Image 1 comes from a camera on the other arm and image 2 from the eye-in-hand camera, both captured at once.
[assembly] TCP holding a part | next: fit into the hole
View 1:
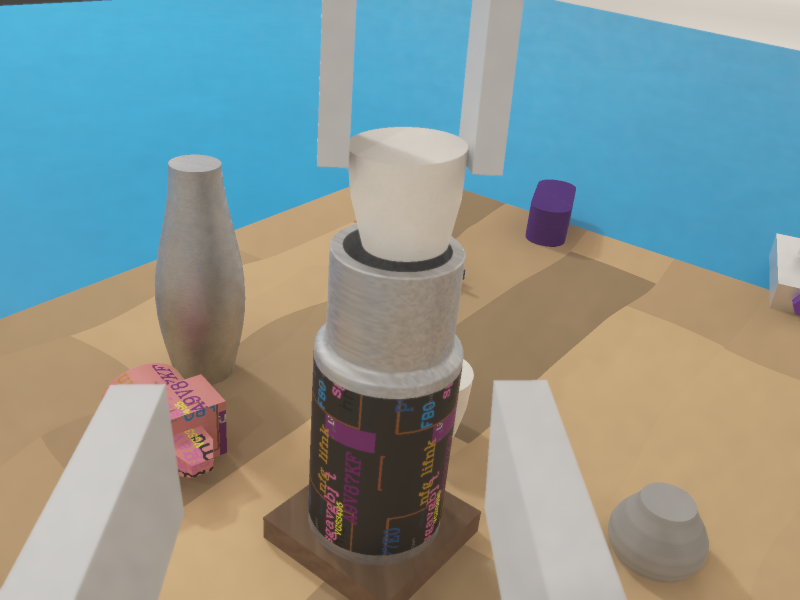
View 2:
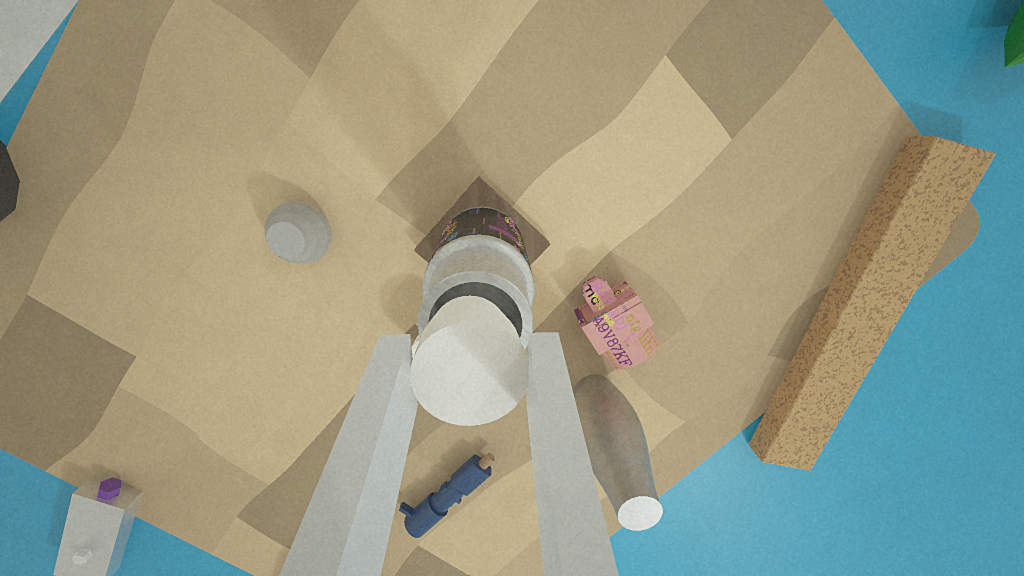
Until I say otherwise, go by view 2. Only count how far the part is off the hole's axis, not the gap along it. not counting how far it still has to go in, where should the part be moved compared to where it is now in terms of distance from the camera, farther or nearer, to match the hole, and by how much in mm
nearer, 1.1 mm

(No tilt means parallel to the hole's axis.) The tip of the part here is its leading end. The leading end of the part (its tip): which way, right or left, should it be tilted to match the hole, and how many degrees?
Right, 4°

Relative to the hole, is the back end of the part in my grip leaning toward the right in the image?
Yes

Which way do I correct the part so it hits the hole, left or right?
right

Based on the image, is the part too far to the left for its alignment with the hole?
Yes

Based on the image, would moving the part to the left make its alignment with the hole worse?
Yes
